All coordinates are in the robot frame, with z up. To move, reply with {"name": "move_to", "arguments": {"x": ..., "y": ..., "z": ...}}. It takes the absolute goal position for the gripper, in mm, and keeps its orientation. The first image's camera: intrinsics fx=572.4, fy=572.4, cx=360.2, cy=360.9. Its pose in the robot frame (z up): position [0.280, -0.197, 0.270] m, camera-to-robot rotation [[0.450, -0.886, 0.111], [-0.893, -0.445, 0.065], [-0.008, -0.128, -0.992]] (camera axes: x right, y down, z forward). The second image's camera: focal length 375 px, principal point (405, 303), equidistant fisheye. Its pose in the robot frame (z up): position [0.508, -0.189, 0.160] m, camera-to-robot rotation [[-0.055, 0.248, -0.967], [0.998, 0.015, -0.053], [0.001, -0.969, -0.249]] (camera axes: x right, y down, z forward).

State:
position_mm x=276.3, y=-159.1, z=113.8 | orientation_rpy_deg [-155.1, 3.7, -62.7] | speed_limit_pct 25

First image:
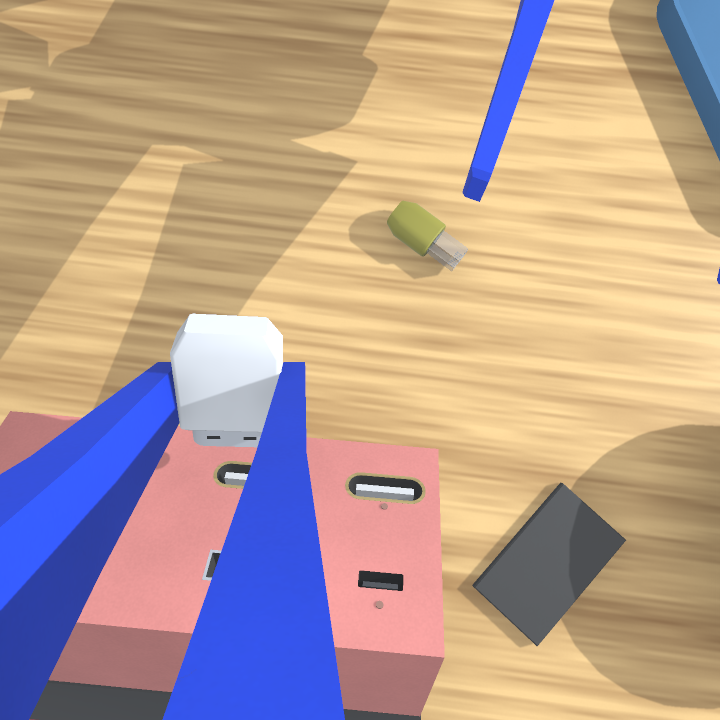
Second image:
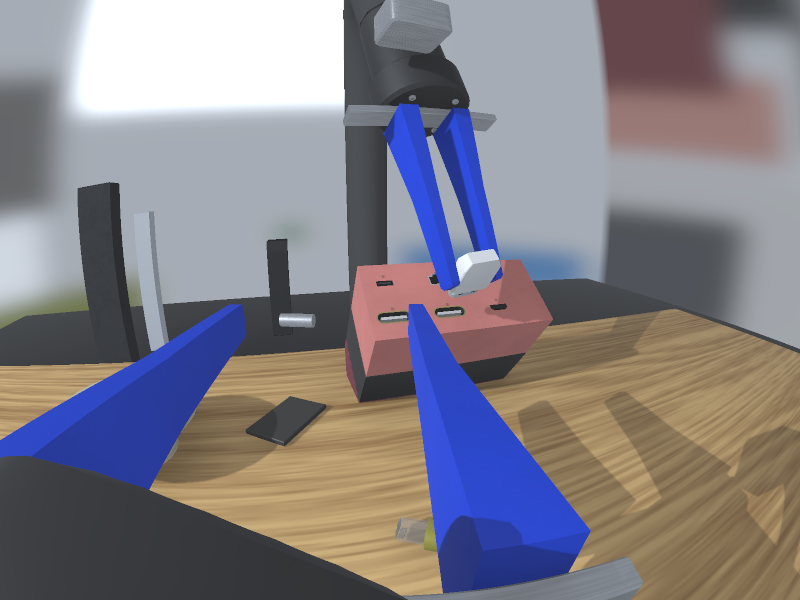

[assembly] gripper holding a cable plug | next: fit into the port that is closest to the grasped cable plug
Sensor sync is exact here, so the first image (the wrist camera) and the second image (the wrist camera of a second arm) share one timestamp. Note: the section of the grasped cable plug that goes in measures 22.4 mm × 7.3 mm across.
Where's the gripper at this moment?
x=276.3, y=-159.1, z=113.8
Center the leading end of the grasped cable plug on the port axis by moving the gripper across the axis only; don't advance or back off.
{"name": "move_to", "arguments": {"x": 278.8, "y": -161.9, "z": 112.8}}
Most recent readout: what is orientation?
[-155.1, 3.7, -62.7]
